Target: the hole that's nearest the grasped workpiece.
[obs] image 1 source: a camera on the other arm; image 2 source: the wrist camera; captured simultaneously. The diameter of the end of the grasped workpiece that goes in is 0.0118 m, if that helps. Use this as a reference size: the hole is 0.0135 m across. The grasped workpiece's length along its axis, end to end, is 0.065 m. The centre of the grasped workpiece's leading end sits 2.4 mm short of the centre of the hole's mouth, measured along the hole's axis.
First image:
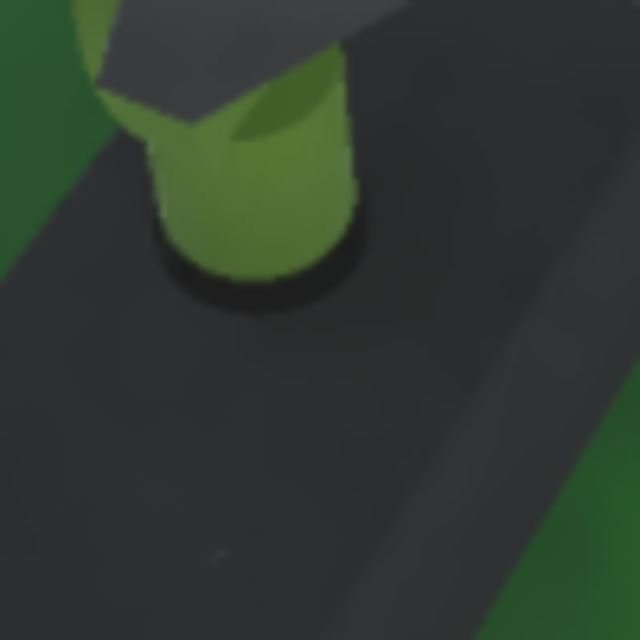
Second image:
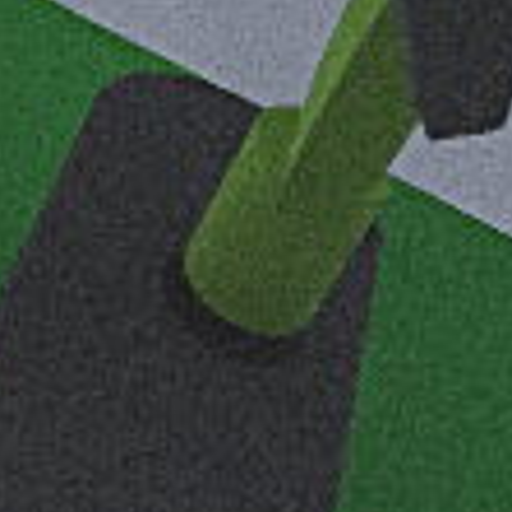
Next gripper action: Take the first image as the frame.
It's lined up and straight, so push it straight in.
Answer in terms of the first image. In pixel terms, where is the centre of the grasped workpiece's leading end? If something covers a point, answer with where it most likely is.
[258, 201]
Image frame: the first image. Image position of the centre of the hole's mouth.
[263, 222]
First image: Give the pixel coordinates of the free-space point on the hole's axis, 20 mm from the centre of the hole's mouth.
[233, 19]
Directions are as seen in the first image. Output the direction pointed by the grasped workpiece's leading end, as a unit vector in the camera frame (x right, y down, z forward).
[0.03, 0.59, 0.81]
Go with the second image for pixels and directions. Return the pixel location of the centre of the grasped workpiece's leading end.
[247, 285]
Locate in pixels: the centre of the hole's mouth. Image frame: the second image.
[234, 306]
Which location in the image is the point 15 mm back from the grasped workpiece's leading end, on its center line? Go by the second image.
[328, 148]
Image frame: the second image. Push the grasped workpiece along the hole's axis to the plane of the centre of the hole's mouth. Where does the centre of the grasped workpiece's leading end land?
[235, 305]
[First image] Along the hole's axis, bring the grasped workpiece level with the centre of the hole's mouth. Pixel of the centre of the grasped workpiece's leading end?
[261, 224]
